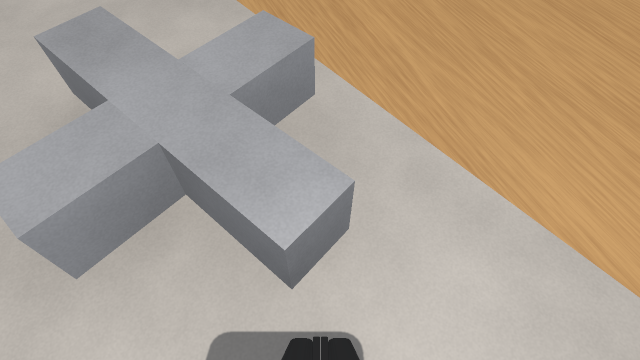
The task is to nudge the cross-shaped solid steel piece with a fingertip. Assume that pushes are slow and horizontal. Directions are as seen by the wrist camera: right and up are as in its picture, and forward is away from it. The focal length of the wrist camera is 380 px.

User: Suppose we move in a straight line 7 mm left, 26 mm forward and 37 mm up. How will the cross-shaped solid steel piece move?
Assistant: It slides, and turns counterclockwise by about 15° (seen from above).

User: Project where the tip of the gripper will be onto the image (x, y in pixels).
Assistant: (297, 183)

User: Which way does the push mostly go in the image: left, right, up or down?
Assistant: up

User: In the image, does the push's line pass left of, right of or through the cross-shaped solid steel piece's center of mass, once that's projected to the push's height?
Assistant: Right of it

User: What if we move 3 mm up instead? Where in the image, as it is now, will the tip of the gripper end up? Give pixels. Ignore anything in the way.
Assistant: (320, 338)

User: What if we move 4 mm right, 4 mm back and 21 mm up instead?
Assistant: (341, 259)
